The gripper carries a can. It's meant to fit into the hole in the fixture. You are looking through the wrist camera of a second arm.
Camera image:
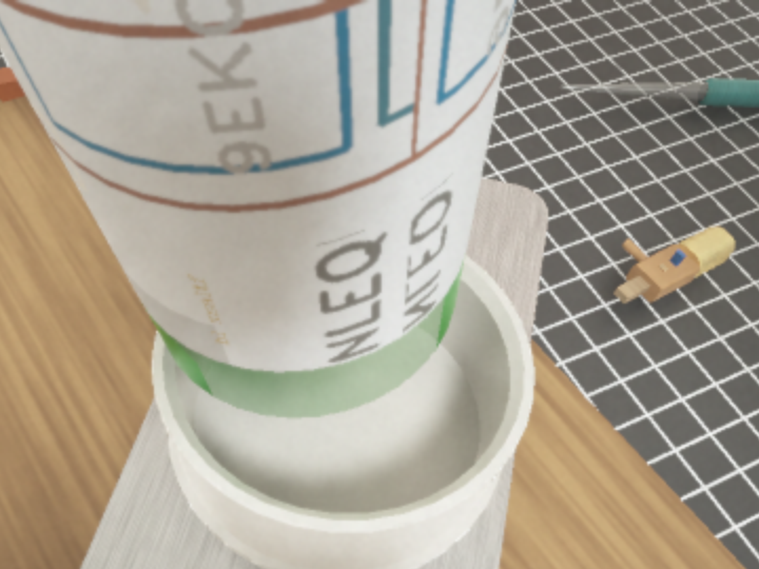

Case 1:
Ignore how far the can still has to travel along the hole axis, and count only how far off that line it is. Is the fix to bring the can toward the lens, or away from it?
Toward the lens, 8.3 mm.
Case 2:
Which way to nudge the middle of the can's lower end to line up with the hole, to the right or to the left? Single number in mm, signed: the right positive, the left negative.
7.9
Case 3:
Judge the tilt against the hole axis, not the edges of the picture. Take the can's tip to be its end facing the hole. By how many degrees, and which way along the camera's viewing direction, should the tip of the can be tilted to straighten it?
3° toward the camera
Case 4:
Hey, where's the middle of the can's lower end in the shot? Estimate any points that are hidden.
[305, 292]
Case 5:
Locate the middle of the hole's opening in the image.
[345, 352]
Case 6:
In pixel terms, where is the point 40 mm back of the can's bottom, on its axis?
[269, 65]
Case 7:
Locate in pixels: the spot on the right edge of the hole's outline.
[513, 362]
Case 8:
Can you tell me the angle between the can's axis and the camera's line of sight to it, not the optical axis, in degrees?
41°
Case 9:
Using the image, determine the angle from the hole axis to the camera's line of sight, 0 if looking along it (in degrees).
37°
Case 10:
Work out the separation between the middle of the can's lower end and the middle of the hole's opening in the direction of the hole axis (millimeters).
6.1 mm
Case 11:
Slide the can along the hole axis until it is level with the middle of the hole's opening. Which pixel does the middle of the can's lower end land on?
[305, 314]
